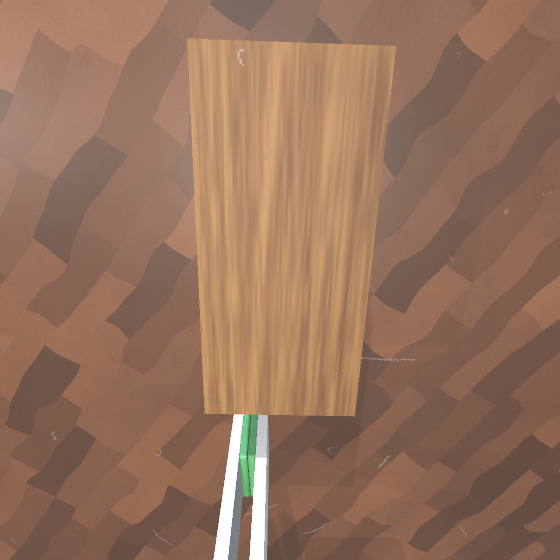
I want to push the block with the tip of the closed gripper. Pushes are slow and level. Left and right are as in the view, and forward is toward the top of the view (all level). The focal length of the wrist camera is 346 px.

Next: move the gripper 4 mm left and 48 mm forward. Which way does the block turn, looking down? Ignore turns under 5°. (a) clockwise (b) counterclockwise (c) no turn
a

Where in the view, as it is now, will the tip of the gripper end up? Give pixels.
[235, 304]
